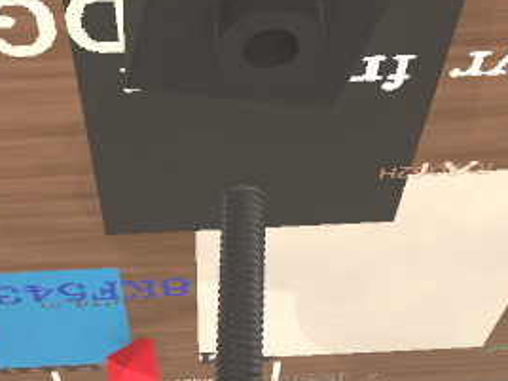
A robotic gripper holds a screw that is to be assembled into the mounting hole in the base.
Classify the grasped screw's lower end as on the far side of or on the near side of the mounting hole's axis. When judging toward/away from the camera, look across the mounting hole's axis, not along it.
far side
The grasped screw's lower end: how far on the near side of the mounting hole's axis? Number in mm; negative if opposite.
-10
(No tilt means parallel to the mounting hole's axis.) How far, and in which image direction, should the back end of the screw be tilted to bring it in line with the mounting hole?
5° to the right
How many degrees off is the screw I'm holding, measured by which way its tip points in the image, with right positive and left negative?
5°
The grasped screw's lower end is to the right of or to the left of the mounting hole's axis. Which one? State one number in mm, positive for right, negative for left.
-5
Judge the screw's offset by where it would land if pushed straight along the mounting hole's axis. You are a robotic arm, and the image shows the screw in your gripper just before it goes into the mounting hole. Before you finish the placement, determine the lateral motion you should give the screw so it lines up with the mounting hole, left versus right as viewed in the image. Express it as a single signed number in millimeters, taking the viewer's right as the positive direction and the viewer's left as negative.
+5 mm
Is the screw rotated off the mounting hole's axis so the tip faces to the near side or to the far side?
far side
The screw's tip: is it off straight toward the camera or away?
Away, by 2°.
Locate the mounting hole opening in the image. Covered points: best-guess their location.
(271, 49)
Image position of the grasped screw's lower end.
(244, 196)
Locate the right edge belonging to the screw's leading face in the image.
(265, 195)
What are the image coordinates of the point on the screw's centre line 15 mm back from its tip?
(241, 296)
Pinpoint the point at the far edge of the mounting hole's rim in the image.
(272, 67)
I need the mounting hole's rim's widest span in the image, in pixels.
59 px
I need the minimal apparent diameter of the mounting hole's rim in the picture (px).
38 px
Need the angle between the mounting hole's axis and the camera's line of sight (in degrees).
51°
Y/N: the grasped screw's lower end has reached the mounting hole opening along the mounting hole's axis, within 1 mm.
no
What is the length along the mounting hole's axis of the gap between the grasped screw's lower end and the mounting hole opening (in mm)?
15 mm
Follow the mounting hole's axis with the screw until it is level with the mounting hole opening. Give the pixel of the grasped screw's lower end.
(236, 99)
